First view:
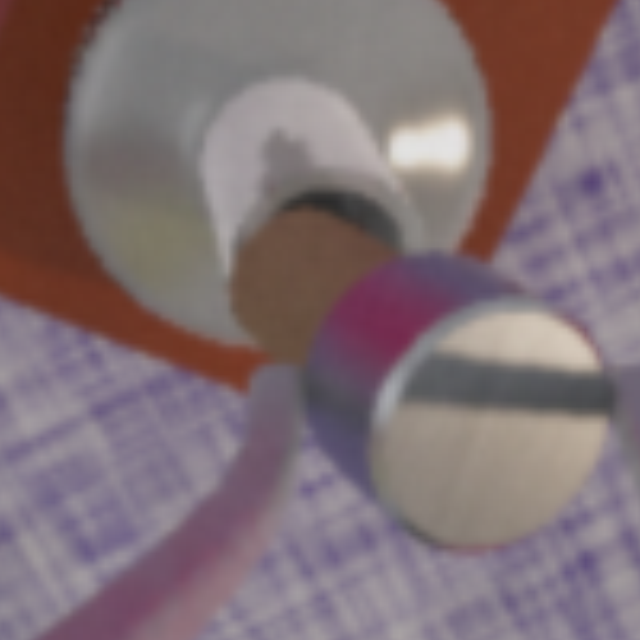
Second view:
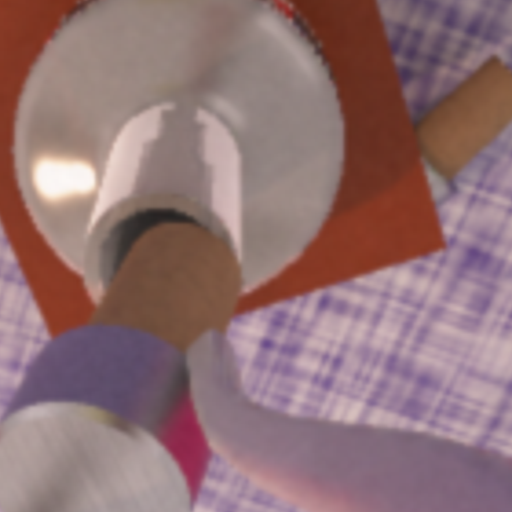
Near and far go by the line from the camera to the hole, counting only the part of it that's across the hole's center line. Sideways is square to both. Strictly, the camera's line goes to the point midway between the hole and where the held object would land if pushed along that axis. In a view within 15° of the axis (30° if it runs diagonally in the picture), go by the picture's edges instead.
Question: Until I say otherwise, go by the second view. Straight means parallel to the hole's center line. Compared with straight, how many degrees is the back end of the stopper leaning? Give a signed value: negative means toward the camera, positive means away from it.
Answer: +12°

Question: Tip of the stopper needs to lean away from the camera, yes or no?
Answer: Yes

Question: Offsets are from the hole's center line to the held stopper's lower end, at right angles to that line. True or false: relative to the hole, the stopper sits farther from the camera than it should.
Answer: False

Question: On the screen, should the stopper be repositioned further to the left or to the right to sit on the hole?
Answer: It should be repositioned further to the left.

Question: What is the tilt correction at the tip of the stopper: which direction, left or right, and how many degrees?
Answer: Left, 10°

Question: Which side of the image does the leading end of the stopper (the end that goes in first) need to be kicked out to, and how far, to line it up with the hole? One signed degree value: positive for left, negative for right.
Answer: 10°
